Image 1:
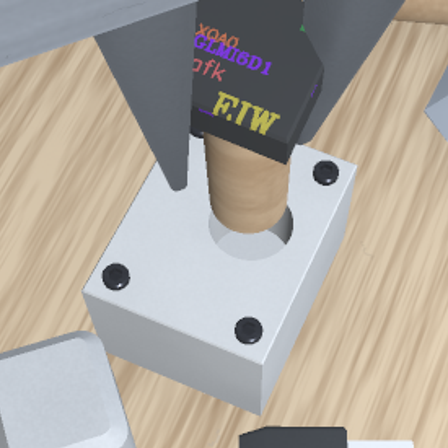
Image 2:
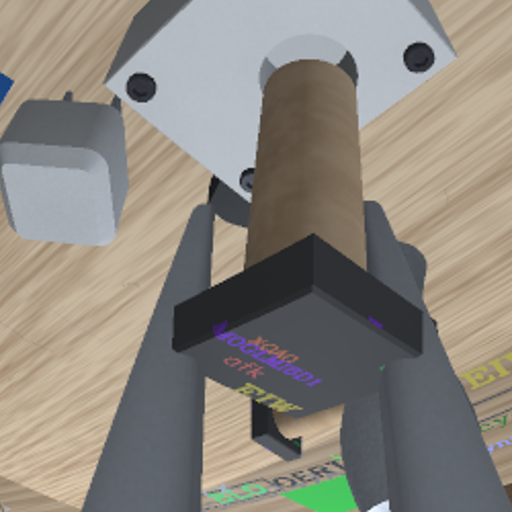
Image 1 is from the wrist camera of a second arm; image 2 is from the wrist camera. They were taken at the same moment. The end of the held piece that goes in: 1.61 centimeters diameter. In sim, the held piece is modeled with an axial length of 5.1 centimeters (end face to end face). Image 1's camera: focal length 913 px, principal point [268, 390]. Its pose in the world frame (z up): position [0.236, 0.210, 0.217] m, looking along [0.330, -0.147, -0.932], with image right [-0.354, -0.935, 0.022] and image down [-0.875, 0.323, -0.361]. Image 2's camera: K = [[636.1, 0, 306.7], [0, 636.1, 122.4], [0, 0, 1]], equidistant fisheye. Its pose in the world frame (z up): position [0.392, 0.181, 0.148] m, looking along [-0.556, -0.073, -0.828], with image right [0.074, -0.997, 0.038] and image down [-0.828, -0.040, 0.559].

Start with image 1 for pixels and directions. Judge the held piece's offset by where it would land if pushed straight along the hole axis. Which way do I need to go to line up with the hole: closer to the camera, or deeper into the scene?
Closer to the camera.
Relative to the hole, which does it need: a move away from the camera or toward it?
toward
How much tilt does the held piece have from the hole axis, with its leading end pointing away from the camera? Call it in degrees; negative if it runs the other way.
7.3
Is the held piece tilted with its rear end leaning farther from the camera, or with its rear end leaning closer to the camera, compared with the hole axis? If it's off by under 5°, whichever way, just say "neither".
Closer
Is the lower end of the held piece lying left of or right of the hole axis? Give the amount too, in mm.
Left, 1 mm
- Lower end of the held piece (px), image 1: [248, 197]
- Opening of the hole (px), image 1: [251, 223]
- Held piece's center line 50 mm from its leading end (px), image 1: [247, 53]
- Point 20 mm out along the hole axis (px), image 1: [251, 168]
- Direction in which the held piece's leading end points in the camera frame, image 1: [-0.02, 0.24, 0.97]
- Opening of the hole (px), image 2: [308, 78]
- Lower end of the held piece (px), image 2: [309, 97]
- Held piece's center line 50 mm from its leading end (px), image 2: [303, 360]
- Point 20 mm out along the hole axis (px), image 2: [313, 142]
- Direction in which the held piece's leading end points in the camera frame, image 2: [0.02, -0.65, 0.76]
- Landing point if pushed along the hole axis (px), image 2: [307, 73]
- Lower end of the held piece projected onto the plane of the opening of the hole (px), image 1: [248, 219]
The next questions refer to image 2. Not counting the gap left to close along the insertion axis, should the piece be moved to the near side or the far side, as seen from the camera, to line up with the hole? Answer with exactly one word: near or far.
far
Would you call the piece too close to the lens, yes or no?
Yes
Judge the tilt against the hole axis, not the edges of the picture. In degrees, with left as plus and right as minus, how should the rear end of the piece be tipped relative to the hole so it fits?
-3.7°
